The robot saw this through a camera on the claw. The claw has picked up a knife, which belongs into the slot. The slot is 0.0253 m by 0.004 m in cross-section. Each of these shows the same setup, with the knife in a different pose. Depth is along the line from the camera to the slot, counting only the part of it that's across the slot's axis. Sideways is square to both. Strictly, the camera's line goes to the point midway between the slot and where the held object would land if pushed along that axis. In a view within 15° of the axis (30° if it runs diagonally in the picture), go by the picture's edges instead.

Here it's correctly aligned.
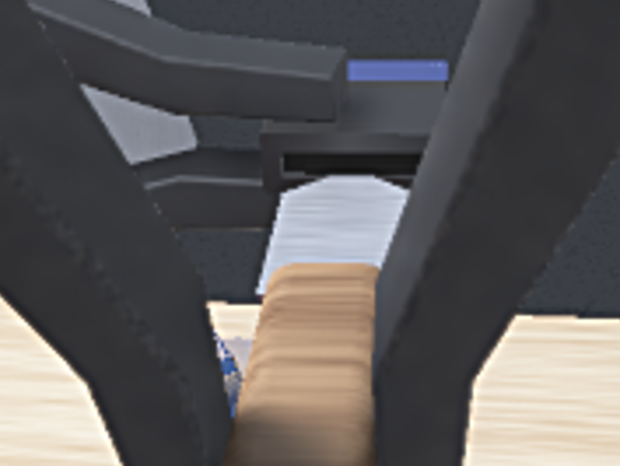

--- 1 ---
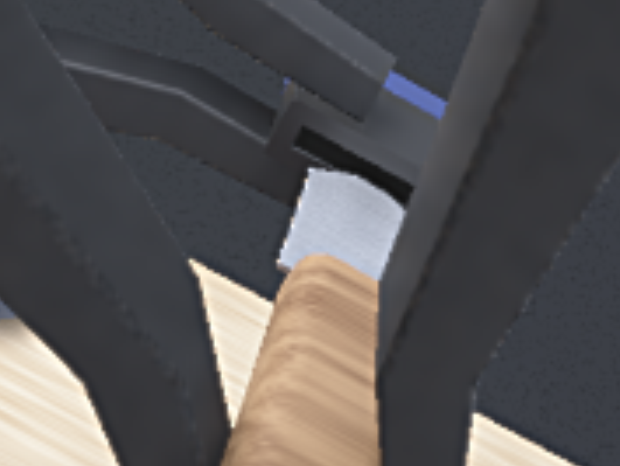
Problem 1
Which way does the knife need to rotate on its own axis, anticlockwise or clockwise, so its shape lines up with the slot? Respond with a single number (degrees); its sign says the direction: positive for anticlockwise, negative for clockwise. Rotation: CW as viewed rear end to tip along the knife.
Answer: 2

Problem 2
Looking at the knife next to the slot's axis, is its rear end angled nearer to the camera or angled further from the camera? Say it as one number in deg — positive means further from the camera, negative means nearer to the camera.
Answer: -1

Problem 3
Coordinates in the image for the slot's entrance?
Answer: (363, 171)

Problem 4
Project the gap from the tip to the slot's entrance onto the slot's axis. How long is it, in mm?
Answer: 0.3 mm

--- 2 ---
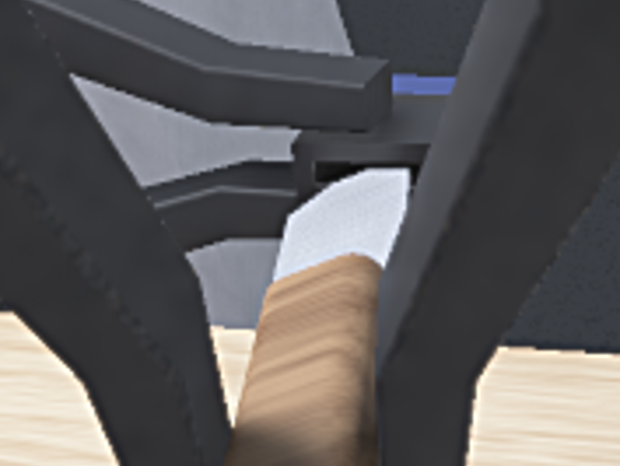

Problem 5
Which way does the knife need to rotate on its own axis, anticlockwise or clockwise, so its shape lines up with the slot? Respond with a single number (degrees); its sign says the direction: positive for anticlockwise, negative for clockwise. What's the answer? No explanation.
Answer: -20

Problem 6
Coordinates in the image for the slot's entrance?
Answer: (385, 175)

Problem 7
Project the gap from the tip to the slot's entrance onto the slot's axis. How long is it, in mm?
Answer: 0.8 mm

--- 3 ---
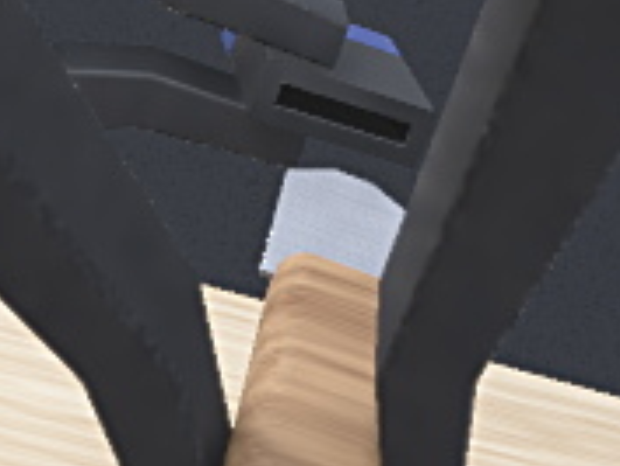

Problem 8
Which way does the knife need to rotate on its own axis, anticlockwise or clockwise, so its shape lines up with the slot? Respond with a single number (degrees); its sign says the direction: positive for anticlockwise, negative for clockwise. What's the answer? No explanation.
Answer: -1

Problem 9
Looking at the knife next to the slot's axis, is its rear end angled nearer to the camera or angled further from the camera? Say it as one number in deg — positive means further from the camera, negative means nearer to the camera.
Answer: -8

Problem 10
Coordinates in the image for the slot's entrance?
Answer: (345, 115)

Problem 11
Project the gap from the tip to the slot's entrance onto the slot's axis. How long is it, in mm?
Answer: 14.9 mm

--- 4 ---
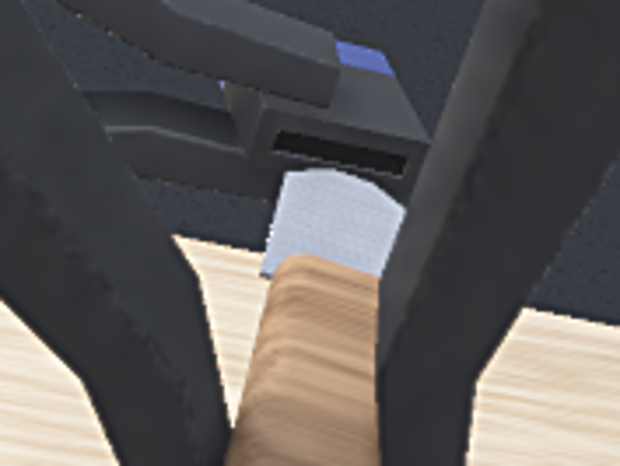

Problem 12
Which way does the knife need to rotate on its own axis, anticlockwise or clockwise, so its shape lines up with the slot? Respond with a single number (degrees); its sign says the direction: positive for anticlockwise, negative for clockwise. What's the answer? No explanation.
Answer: 1

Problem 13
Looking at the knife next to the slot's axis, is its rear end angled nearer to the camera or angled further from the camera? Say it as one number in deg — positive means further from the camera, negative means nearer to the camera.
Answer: -13

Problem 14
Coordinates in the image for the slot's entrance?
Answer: (342, 154)

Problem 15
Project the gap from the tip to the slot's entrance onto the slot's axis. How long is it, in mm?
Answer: 12.7 mm
